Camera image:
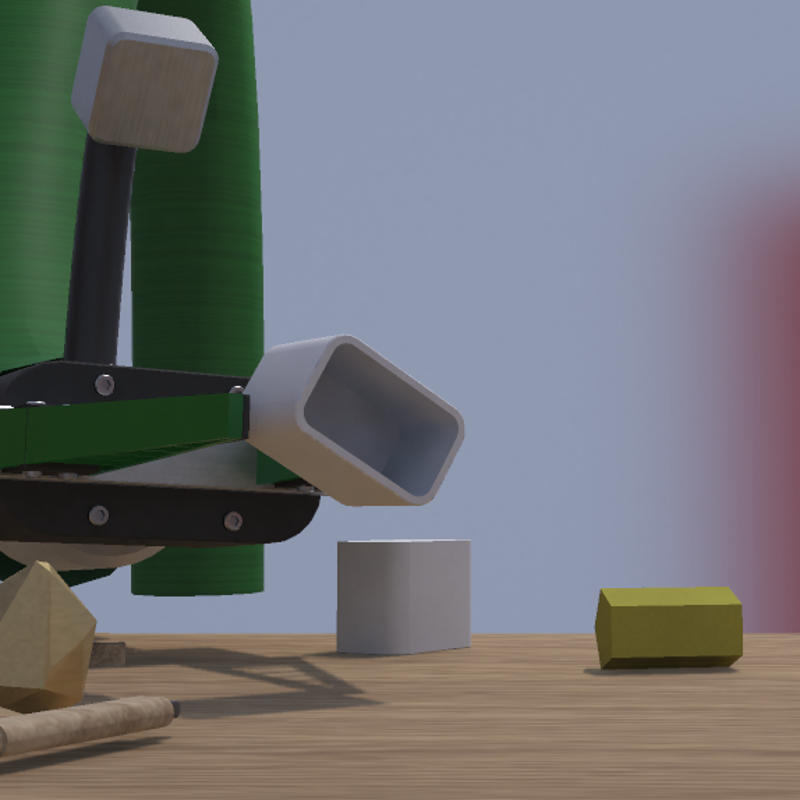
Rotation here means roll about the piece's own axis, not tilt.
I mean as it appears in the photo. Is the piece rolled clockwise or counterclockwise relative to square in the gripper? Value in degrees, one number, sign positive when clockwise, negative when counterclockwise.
27.5
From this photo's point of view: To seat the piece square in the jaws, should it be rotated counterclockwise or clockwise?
counterclockwise
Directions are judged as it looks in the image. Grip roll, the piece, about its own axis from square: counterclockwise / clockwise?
clockwise
